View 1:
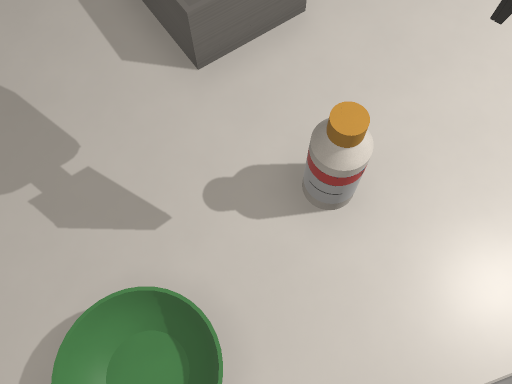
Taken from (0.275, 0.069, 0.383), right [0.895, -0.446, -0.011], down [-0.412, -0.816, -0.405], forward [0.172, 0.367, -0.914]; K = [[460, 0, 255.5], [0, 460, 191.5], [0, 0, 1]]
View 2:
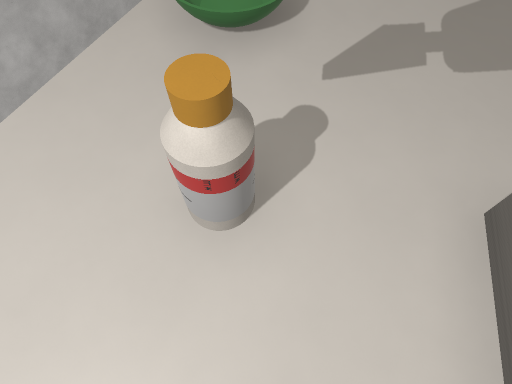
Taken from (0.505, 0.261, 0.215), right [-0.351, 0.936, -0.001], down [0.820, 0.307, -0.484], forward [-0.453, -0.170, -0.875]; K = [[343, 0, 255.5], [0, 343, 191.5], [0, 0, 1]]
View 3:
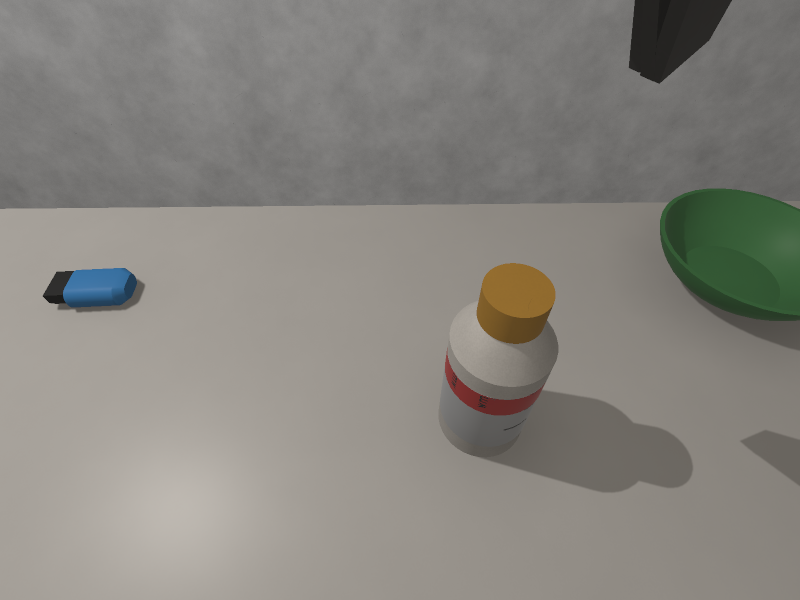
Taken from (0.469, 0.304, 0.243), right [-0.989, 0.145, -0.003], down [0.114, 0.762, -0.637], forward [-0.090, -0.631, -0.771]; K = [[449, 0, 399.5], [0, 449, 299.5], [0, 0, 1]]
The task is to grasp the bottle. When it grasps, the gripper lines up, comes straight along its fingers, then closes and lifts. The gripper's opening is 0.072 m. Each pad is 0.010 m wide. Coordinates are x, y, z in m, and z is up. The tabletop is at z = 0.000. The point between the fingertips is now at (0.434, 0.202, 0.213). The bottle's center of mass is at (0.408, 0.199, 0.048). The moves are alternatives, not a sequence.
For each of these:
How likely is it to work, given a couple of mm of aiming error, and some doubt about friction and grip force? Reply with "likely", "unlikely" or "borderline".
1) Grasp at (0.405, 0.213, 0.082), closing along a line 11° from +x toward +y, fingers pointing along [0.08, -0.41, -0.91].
unlikely
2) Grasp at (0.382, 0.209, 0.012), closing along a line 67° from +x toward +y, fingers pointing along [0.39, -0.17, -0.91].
unlikely
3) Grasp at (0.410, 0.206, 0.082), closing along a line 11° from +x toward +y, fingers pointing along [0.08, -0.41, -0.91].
borderline
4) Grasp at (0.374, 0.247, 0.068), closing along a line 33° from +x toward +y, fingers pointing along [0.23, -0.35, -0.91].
unlikely
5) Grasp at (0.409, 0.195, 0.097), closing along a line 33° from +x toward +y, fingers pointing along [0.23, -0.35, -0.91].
likely
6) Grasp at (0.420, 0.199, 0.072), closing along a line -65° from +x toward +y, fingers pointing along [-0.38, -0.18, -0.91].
likely
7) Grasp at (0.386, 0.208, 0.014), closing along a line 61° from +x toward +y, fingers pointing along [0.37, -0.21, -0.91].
unlikely
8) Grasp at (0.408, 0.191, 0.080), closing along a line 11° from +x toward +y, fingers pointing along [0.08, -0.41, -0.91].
likely
